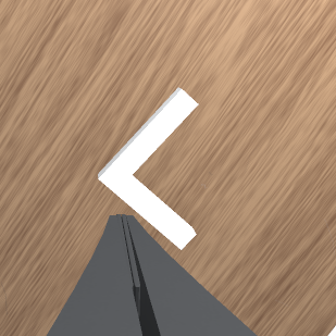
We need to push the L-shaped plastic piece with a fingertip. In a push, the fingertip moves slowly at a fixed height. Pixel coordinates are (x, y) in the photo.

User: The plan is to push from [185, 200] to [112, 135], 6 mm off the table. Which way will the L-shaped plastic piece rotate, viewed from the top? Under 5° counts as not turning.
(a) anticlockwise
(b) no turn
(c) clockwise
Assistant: b
